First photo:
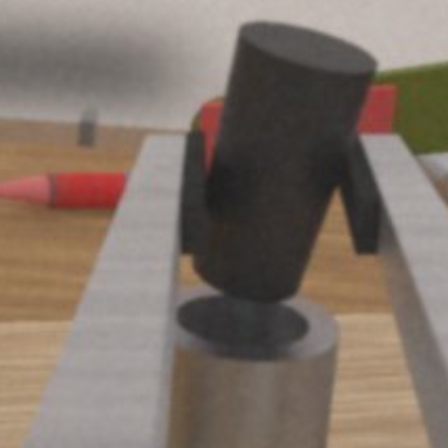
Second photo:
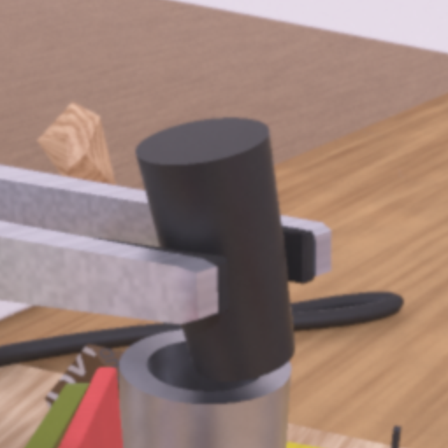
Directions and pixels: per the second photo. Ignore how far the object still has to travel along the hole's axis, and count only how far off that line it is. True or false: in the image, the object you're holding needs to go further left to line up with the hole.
True
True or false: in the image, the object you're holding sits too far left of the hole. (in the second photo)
False
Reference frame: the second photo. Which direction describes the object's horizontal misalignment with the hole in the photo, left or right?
Right
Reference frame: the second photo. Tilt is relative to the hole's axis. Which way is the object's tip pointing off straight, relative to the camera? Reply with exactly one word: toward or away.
away
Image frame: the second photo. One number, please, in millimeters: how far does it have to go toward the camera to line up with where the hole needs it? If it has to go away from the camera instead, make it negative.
-4 mm
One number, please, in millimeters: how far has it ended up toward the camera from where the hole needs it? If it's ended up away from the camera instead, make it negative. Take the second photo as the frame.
+4 mm
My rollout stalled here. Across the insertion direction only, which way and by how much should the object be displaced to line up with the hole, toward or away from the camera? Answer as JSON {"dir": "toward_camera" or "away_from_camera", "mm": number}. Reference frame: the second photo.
{"dir": "away_from_camera", "mm": 4}
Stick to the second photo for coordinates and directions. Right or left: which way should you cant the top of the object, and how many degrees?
Right, 12 degrees
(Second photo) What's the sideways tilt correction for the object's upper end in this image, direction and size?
Right, 12°
